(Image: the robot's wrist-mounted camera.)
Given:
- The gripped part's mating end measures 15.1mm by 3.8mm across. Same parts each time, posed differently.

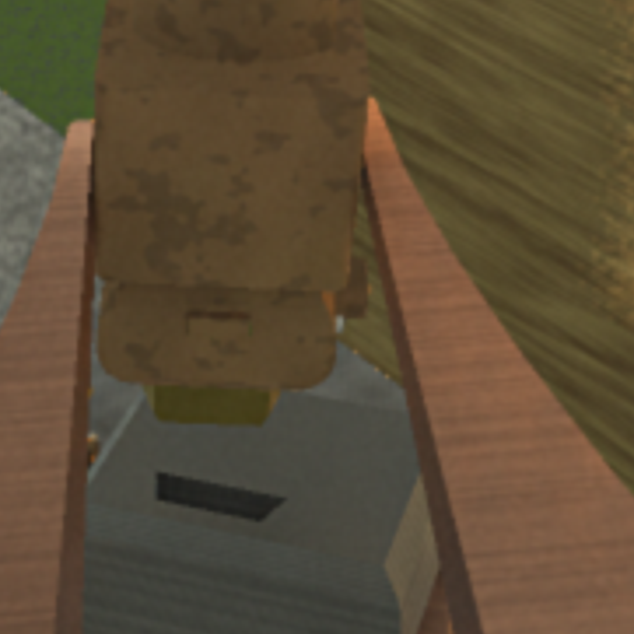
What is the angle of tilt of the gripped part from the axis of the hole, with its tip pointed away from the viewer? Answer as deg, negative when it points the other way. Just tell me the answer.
5.1

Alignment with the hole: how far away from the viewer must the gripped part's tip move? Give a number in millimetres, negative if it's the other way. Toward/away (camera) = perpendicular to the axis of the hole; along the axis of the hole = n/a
-3.0

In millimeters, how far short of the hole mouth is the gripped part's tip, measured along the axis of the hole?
9.3 mm

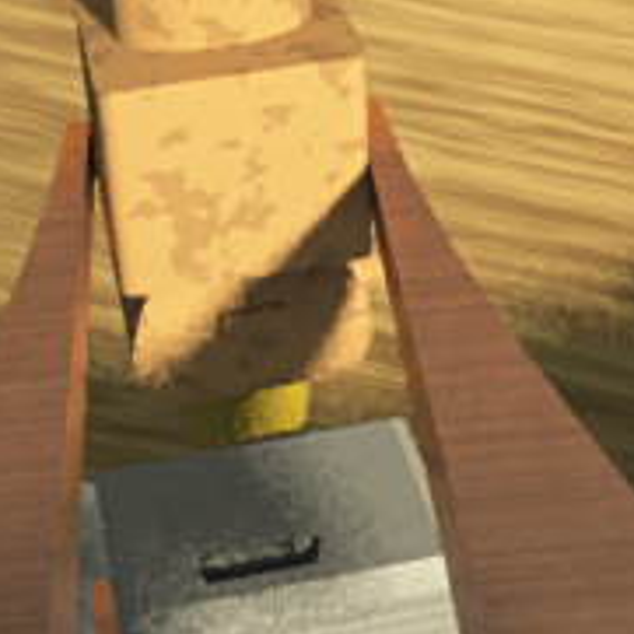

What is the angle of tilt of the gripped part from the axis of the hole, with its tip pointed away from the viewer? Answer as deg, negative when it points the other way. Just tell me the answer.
0.1

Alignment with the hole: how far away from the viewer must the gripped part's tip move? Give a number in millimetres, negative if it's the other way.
0.1

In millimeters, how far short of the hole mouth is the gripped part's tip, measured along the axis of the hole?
19.5 mm

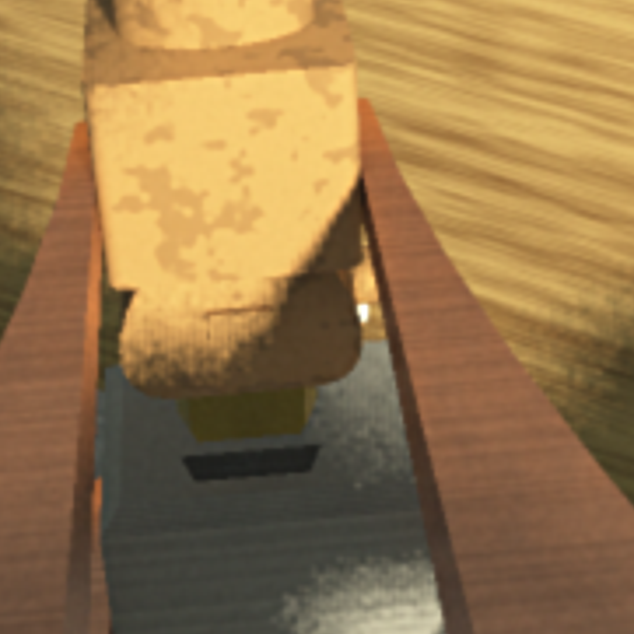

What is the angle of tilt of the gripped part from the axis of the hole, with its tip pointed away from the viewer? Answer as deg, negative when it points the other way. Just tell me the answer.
0.0

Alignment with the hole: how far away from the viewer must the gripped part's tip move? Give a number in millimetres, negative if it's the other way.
0.0

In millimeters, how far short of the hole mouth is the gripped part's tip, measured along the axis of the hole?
5.0 mm

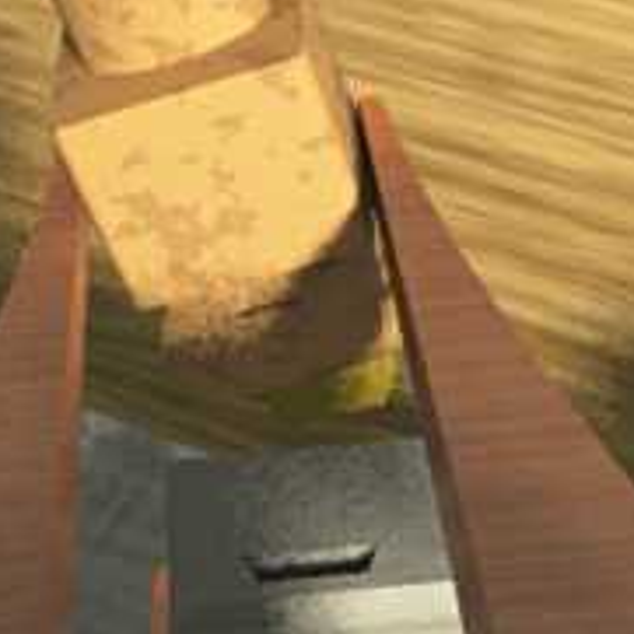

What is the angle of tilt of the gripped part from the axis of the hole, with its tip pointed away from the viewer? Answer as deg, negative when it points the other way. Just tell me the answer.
2.1

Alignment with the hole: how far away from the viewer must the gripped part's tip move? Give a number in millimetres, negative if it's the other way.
-0.4

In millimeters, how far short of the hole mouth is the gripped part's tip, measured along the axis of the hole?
22.9 mm

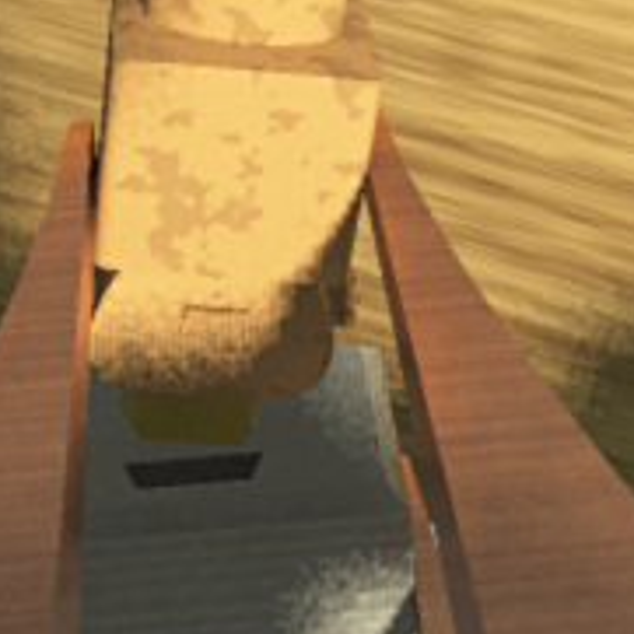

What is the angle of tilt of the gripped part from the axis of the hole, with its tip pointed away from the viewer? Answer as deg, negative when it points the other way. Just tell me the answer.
-0.9

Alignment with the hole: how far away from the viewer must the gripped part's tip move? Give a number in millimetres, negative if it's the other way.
1.9

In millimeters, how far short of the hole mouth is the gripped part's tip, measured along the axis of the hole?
7.0 mm

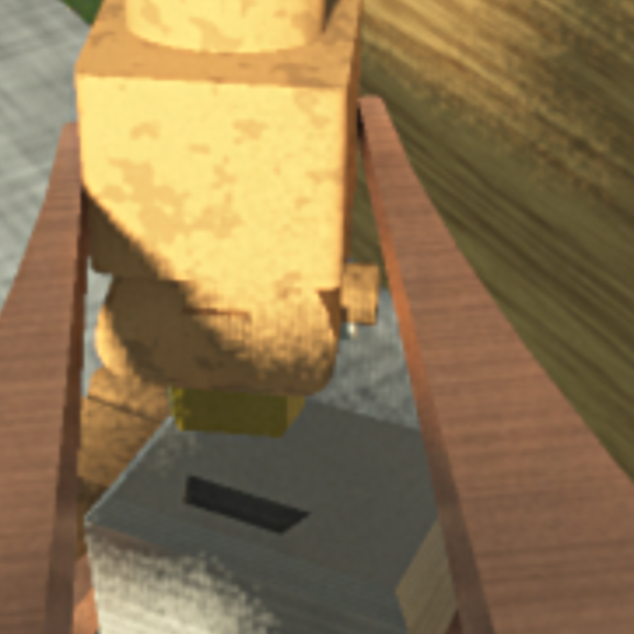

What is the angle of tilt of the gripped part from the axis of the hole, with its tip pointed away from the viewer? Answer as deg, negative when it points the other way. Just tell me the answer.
1.8

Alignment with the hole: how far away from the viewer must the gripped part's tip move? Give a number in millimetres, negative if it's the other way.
0.0

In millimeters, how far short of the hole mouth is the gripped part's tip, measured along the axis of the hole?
11.8 mm

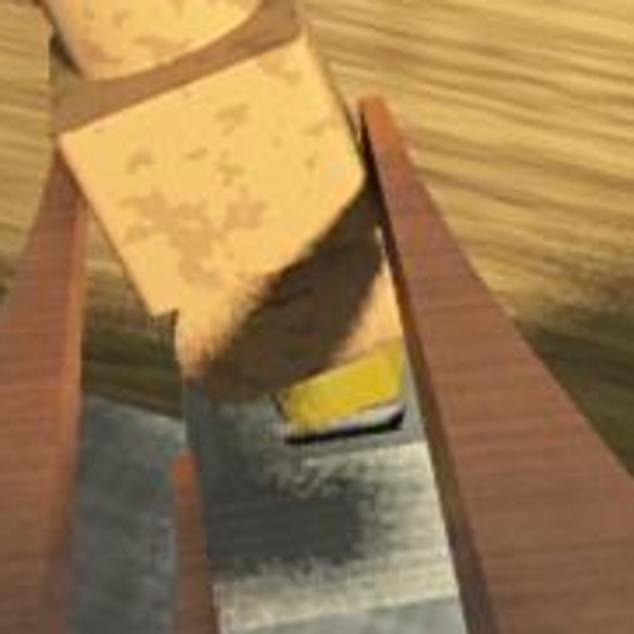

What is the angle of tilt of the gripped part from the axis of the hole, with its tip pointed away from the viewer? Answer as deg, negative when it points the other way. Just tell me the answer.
2.5

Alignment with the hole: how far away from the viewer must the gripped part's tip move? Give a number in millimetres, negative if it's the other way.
4.9

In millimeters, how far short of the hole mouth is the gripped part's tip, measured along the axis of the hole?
7.3 mm

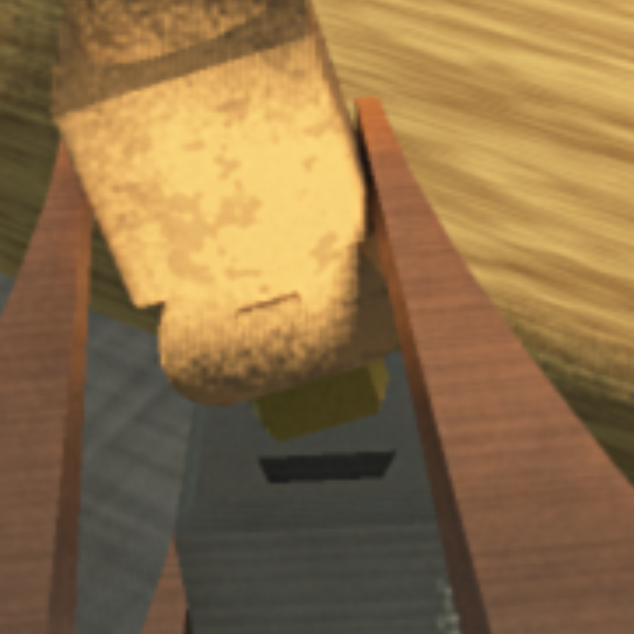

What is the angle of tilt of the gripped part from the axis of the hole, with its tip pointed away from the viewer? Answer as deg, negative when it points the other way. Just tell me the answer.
-1.2

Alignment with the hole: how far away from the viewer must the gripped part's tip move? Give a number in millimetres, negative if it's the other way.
1.7

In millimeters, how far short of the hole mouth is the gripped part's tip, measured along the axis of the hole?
8.3 mm
